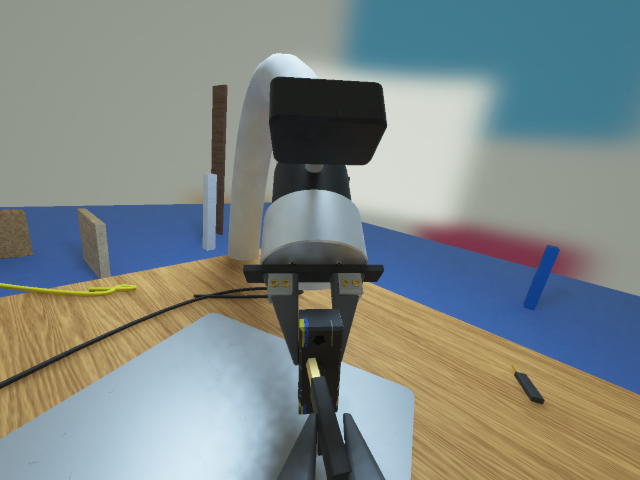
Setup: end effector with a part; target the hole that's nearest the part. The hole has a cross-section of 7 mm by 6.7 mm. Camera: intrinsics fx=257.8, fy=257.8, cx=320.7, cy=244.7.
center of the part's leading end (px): (311, 361)
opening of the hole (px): (319, 340)
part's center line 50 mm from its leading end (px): (336, 465)
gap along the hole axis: 7.6 mm
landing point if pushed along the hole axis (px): (310, 351)
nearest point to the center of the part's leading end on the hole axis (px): (320, 350)
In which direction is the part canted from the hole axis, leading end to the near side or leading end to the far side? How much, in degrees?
near side, 1 degree
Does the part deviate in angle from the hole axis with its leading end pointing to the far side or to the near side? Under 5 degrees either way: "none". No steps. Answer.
none
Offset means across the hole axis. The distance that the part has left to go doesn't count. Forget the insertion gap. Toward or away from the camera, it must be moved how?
Toward the camera
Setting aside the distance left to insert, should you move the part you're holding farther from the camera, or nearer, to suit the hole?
Nearer
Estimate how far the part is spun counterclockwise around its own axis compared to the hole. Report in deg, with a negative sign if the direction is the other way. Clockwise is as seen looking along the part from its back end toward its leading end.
1
